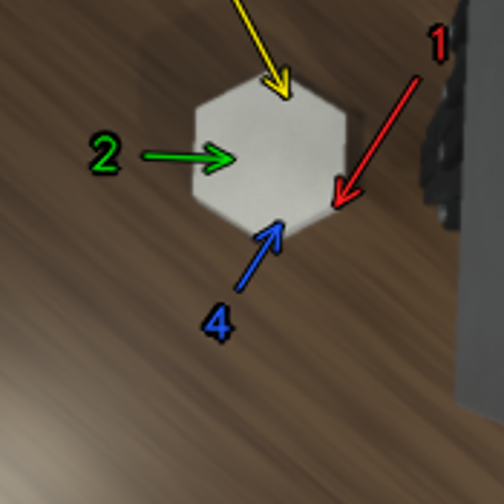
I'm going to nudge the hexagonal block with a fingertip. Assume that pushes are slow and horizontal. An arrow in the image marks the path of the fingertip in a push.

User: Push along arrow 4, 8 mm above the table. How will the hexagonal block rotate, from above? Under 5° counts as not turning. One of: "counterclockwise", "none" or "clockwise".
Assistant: counterclockwise
